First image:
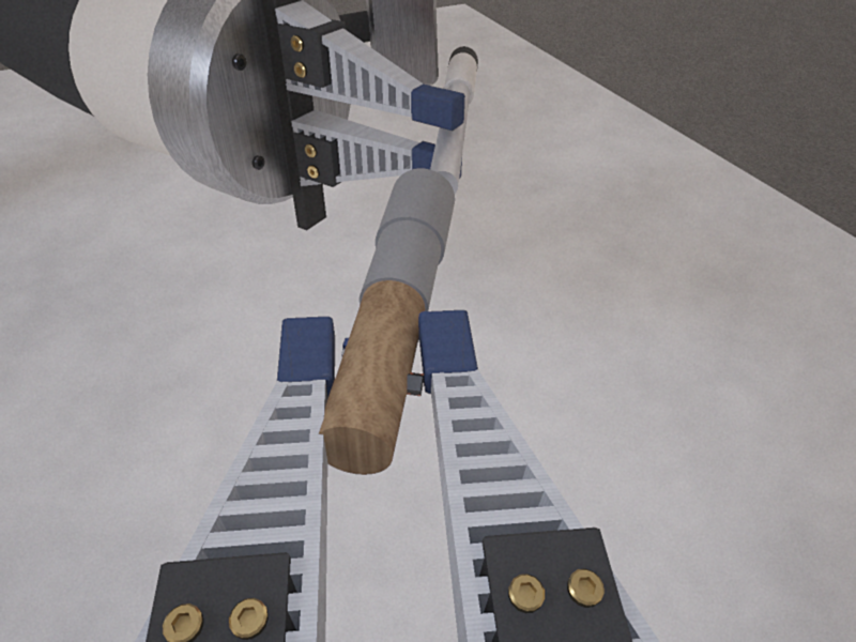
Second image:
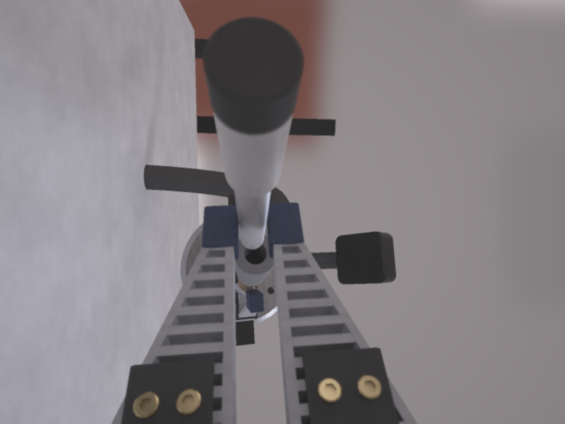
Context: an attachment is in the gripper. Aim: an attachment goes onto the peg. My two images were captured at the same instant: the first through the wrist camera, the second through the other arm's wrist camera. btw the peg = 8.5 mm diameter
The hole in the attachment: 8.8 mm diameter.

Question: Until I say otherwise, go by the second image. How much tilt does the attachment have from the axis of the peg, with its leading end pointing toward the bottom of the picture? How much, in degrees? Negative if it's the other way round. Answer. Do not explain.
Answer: -2
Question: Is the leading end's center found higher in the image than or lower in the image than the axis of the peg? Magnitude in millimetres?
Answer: 4 mm lower
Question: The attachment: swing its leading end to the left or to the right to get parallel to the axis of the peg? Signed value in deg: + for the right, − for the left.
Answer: -2
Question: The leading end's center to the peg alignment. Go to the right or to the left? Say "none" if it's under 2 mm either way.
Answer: none
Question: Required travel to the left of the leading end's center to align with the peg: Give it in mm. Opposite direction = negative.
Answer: 1
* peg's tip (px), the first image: (442, 185)
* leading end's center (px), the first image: (423, 196)
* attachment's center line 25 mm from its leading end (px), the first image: (408, 252)
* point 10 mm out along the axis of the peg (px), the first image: (439, 203)
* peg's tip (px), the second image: (252, 237)
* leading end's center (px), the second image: (255, 253)
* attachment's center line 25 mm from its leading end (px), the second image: (253, 264)
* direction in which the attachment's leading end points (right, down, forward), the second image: [0.11, -0.29, -0.95]
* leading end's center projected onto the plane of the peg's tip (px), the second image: (255, 249)
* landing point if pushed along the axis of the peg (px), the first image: (427, 180)
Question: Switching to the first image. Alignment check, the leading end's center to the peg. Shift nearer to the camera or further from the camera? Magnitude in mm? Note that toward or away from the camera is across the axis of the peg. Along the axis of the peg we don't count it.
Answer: 0 mm
